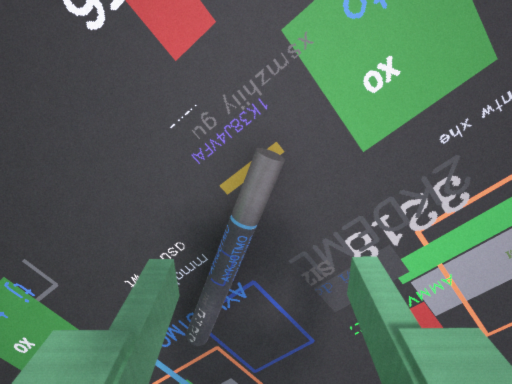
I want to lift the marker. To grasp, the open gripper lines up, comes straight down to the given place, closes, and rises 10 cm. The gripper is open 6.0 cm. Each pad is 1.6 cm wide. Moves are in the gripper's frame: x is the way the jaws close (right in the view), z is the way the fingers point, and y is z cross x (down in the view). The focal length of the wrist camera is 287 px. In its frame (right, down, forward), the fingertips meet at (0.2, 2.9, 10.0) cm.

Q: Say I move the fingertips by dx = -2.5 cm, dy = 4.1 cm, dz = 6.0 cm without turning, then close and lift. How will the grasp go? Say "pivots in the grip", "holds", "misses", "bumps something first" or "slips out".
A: slips out

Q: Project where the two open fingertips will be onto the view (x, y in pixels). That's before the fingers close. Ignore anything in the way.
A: (170, 264) and (270, 263)

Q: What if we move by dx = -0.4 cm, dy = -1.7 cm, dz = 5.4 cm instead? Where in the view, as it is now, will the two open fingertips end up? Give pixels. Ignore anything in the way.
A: (192, 177) and (313, 175)

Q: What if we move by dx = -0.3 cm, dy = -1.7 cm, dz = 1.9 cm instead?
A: (175, 208) and (330, 206)

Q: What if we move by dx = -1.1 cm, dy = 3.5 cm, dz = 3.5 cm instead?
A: (181, 286) and (299, 285)
